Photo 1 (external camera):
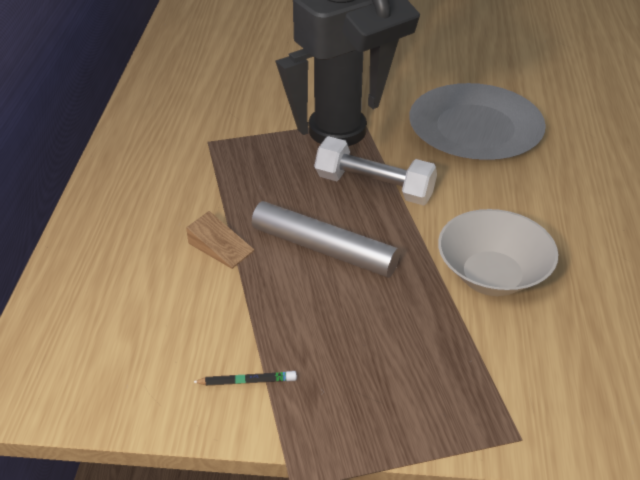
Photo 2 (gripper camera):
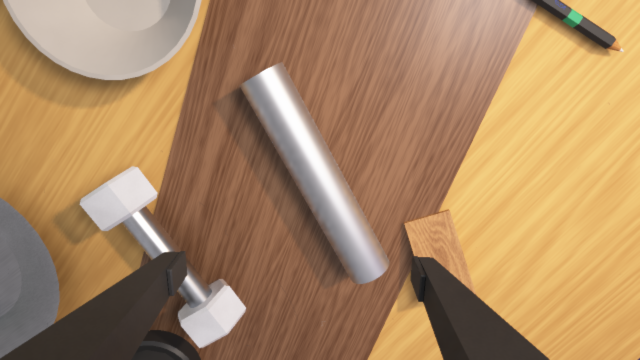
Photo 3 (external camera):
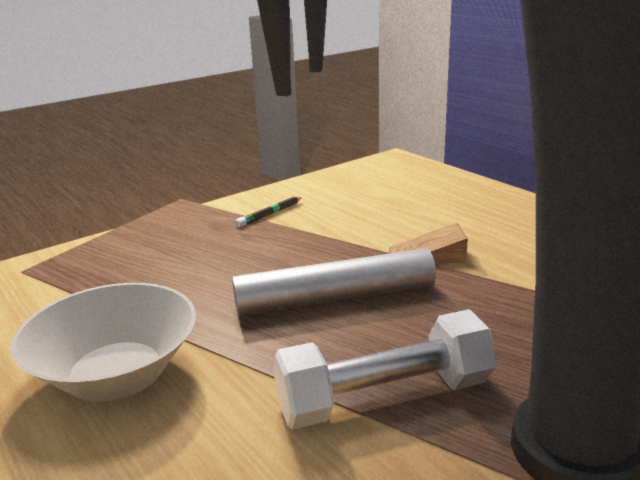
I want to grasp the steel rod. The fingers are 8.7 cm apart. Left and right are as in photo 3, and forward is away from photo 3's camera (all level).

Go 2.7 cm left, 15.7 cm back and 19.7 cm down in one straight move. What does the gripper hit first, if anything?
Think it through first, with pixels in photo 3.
Path of the gripper's tip: (301, 82) to (273, 381)
Height above the table: 21.6 cm to 1.9 cm
Nothing is in the way.
Answer: Nothing
